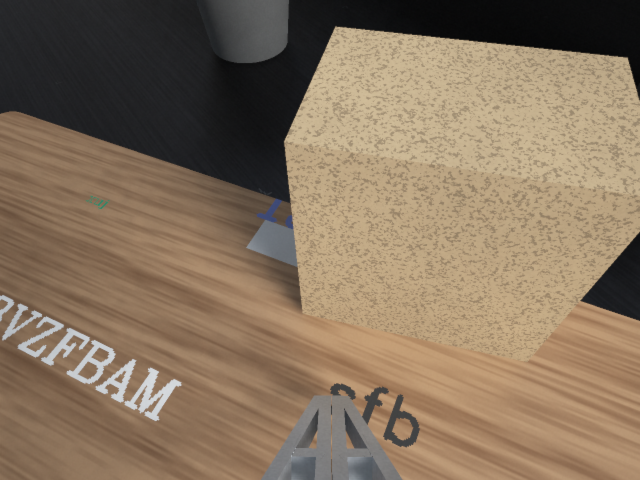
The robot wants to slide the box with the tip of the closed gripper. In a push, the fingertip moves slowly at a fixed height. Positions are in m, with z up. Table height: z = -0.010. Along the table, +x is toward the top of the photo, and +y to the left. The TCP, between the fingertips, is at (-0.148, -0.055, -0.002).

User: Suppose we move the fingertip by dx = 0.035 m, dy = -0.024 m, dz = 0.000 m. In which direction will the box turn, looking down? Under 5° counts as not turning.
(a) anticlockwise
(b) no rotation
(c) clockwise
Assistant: b

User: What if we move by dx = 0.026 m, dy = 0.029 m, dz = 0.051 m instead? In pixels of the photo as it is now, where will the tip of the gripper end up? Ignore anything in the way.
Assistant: (205, 219)
